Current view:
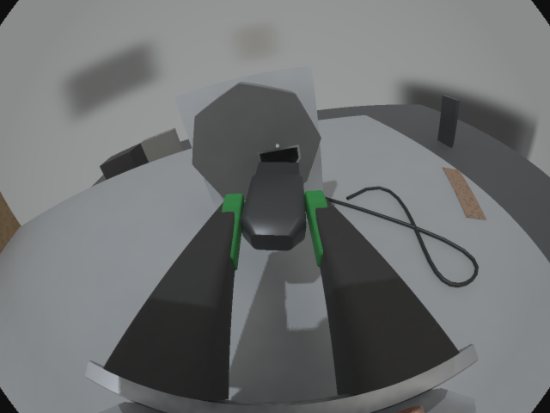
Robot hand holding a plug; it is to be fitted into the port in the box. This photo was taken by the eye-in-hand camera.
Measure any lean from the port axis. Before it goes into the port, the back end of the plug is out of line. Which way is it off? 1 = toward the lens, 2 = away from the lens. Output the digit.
2
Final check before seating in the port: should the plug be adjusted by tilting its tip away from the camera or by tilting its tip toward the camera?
It should be adjusted by tilting its tip 3.5° away from the camera.
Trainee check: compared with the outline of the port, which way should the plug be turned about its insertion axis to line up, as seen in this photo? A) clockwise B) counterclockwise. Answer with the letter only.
B
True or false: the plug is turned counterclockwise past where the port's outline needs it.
False
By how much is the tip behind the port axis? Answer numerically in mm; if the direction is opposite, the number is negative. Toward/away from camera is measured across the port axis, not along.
3.0
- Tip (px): (278, 170)
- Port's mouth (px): (279, 159)
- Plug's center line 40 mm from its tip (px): (273, 225)
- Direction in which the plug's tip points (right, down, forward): [0.07, -0.67, 0.74]
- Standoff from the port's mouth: 7.9 mm
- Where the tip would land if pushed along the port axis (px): (277, 164)
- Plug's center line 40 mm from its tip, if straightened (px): (288, 218)
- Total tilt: 9.5 degrees
